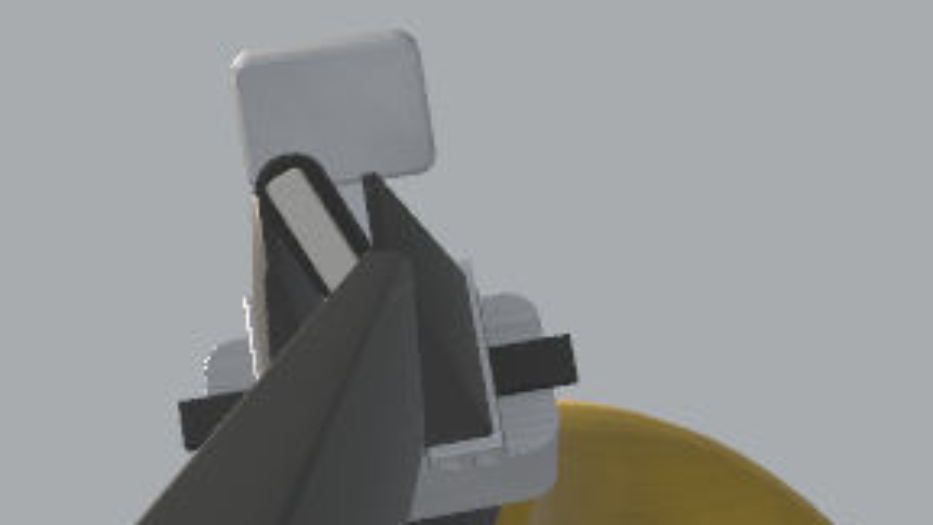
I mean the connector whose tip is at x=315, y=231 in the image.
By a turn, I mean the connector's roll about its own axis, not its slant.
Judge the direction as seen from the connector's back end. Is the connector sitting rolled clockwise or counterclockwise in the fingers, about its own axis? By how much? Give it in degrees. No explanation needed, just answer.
Clockwise, 22°

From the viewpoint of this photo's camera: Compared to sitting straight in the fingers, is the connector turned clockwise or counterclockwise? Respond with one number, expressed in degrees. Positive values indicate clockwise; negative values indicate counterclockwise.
-22

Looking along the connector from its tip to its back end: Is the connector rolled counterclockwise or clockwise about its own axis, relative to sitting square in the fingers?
Counterclockwise
